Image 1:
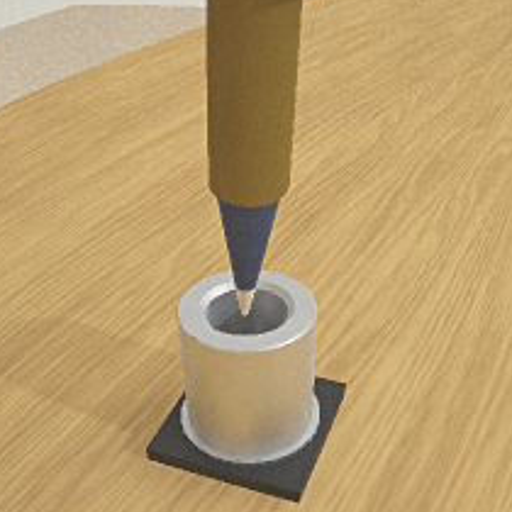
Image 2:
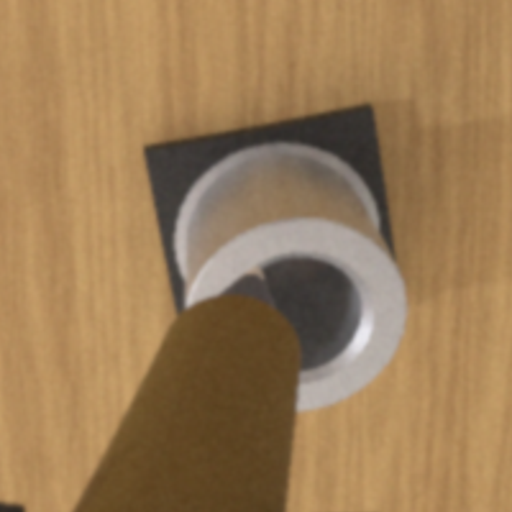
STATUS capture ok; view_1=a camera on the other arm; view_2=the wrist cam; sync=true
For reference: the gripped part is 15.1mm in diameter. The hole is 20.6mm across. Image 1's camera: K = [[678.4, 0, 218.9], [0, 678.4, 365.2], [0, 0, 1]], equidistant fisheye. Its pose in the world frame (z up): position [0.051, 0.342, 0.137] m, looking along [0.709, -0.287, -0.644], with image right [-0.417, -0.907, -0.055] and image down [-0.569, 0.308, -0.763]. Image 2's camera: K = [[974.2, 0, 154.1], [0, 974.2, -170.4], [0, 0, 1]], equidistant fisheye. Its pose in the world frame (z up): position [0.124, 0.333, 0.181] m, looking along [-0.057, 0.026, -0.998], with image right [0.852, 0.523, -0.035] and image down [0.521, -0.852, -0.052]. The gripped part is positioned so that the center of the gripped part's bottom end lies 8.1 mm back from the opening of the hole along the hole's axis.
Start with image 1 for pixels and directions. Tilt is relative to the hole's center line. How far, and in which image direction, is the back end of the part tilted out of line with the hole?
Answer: 3° to the right
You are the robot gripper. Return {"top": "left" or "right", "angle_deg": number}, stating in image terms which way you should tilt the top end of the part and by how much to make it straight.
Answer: {"top": "left", "angle_deg": 3}
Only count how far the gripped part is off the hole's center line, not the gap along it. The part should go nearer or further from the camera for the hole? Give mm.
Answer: Further, 14.2 mm.
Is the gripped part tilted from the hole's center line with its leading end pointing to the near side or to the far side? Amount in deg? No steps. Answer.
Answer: far side, 10°
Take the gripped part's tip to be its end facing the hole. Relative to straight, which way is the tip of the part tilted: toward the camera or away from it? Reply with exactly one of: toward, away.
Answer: away
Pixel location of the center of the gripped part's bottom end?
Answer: [244, 313]
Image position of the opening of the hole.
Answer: [246, 306]
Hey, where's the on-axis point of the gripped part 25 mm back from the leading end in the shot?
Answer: [247, 223]
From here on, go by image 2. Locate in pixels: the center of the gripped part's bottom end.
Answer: [255, 271]
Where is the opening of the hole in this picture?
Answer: [297, 320]
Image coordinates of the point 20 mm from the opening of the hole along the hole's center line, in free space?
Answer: [312, 381]
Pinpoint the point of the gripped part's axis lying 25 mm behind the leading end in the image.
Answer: [239, 328]
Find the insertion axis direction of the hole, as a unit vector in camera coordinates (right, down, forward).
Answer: [0.04, 0.05, 1.00]
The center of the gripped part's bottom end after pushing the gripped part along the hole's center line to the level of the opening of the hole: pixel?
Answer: [251, 250]
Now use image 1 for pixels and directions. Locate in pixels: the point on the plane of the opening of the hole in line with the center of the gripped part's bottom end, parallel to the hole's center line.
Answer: [245, 342]
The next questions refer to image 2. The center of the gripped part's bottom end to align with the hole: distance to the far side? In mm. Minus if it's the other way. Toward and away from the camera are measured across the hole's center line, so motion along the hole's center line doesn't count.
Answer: 13.4
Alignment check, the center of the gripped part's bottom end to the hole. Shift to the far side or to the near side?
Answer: far side
